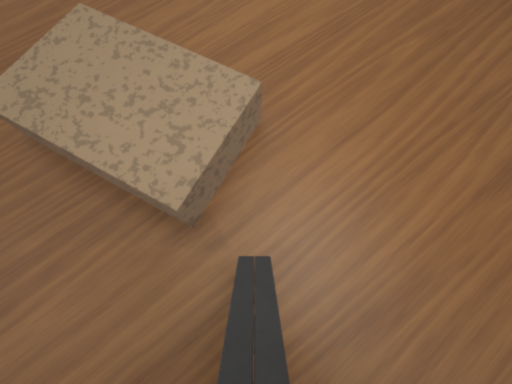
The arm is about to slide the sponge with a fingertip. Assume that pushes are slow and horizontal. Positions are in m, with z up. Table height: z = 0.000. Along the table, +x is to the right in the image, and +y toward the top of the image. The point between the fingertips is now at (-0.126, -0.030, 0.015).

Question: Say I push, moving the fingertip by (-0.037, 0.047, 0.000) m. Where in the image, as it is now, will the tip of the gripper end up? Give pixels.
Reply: (171, 157)

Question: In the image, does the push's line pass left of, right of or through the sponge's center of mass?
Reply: Through it

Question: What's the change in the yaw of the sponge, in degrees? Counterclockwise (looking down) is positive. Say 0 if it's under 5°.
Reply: 0
